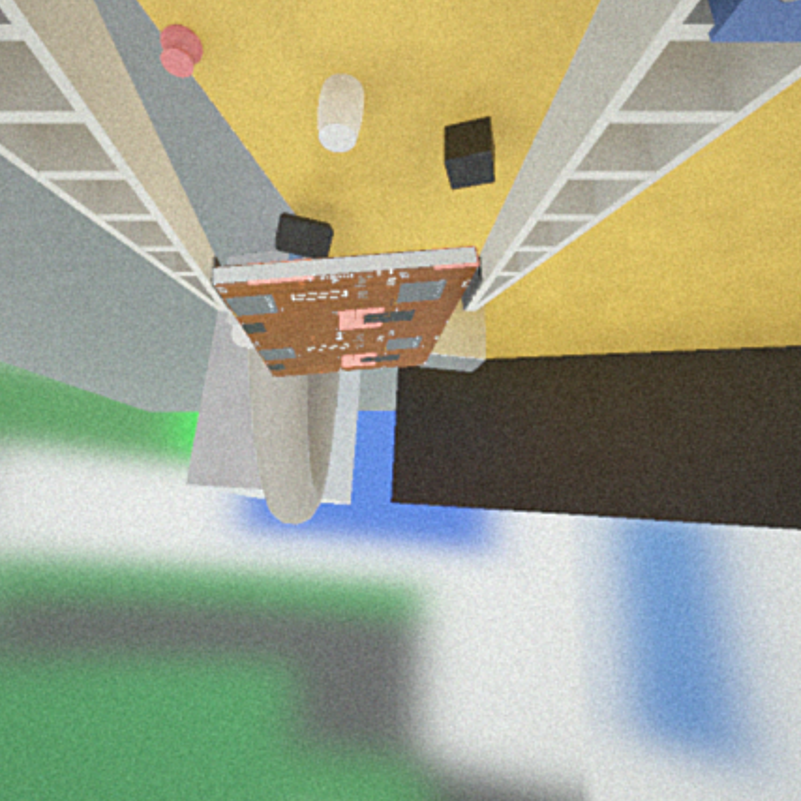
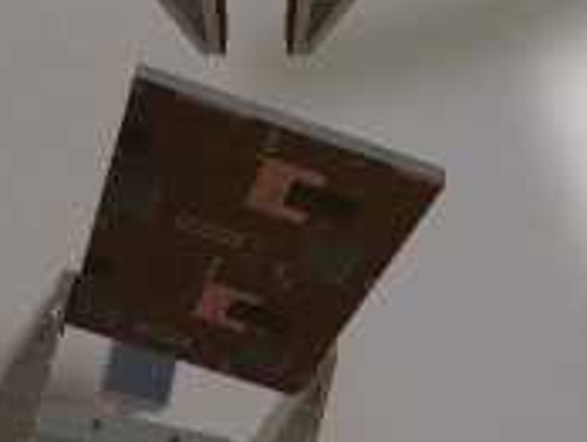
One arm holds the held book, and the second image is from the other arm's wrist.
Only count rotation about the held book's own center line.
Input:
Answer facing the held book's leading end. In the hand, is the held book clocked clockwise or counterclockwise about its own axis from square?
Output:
clockwise
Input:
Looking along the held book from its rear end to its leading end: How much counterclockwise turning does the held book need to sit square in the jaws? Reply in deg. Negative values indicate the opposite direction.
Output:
-5
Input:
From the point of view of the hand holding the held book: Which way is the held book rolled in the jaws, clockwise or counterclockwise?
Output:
counterclockwise
